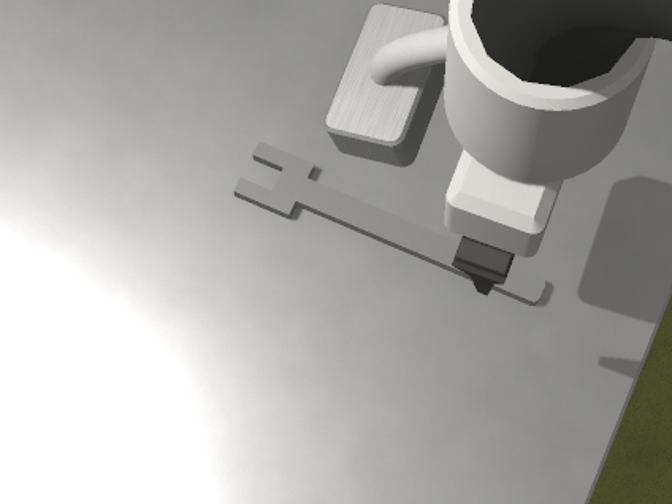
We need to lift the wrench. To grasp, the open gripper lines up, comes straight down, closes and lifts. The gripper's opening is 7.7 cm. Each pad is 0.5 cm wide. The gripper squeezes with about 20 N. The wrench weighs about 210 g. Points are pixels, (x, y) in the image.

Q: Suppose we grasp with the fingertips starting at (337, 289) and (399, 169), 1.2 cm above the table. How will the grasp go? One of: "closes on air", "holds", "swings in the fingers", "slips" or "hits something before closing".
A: closes on air
